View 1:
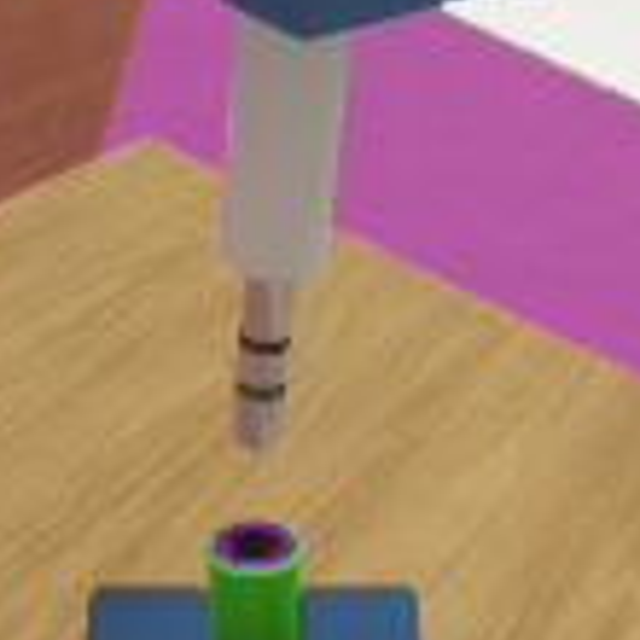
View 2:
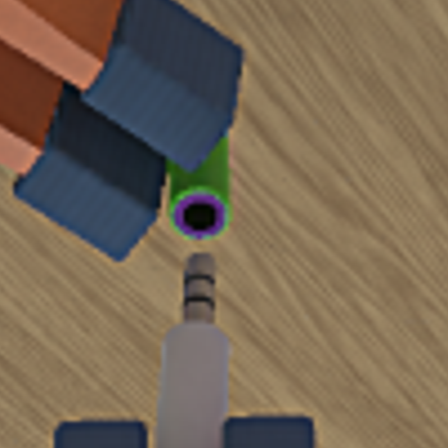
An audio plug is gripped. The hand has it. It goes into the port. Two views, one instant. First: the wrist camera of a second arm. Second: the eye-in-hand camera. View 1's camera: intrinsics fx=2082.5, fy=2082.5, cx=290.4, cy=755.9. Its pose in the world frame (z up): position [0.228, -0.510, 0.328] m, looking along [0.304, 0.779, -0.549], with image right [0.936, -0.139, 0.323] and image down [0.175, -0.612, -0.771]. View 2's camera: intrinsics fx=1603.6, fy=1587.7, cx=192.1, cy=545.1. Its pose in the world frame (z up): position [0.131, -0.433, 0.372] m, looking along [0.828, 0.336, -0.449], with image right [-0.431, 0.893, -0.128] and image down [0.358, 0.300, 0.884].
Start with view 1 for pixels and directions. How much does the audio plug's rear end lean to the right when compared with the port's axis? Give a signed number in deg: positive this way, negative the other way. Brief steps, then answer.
Tip at (254, 441)
20 mm back along its center line: (279, 170)
If it were straight, that would be at (251, 169)
The difference has a component of 28.4 px to the right
At about 15.56 px/mm, that's 28.4 / 15.56 = 1.8 mm
Its rear end leans asin(1.8 / 20) = 5° that way, so its tip points to the left
Final answer: 5
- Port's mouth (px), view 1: (253, 544)
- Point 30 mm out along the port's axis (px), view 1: (248, 148)
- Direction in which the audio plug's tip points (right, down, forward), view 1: [-0.09, 0.78, 0.62]
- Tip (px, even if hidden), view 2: (201, 260)
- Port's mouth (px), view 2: (200, 216)
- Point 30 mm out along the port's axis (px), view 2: (203, 382)
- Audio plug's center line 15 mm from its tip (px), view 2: (195, 353)
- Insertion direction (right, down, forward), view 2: [-0.01, -0.71, 0.70]
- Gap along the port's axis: 8.5 mm
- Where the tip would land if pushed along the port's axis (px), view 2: (200, 217)
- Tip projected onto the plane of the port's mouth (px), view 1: (256, 543)
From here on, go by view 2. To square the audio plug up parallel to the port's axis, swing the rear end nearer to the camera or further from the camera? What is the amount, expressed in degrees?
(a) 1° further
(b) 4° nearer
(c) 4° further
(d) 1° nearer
b
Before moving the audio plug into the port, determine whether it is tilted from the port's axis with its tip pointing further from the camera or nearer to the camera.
Nearer
